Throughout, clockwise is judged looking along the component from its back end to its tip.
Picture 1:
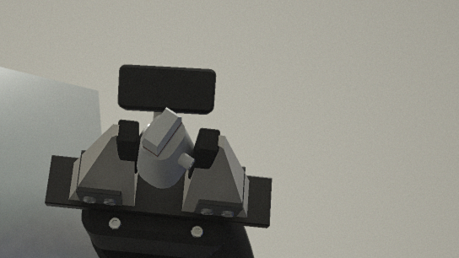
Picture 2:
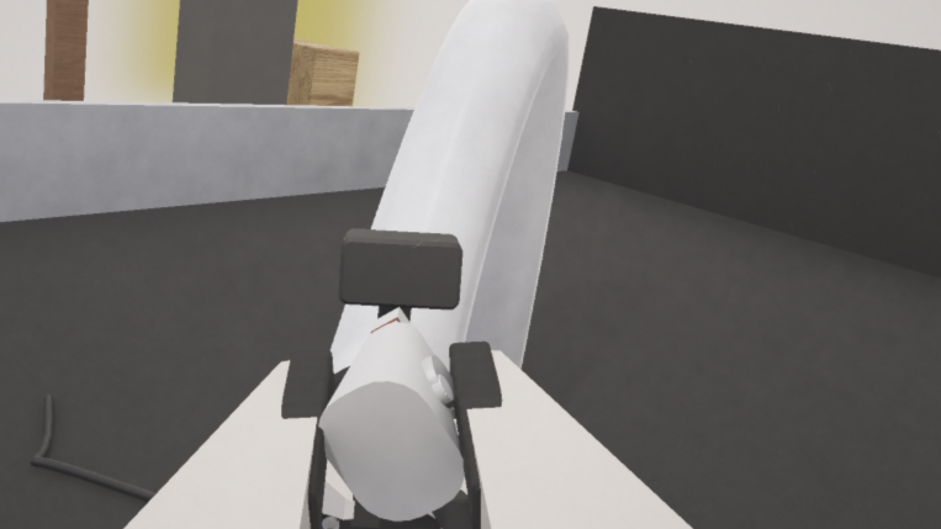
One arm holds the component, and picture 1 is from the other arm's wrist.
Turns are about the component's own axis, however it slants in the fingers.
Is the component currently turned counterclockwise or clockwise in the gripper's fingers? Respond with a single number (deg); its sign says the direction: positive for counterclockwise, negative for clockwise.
+29
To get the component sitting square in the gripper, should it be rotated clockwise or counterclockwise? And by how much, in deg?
29° clockwise
